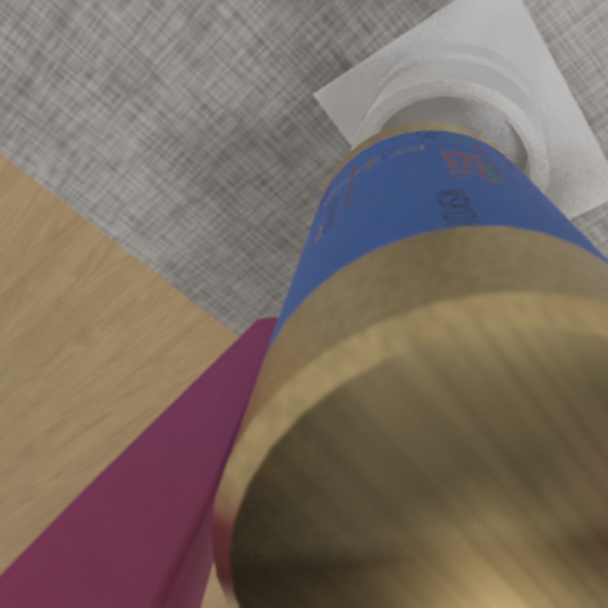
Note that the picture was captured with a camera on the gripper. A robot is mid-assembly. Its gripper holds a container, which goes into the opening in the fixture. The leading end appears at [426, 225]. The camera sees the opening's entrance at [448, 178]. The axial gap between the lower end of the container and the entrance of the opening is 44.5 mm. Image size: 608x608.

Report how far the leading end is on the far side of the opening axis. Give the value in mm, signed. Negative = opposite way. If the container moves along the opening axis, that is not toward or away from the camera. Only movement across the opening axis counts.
-9
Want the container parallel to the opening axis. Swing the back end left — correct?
yes
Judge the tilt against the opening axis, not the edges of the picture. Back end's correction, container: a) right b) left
b
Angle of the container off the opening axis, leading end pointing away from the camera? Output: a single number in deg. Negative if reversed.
13
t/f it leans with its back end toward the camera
true
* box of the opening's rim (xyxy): [367, 99, 530, 246]
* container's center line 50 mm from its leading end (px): [450, 333]
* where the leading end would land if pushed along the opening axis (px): [444, 152]
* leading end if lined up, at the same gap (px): [431, 256]
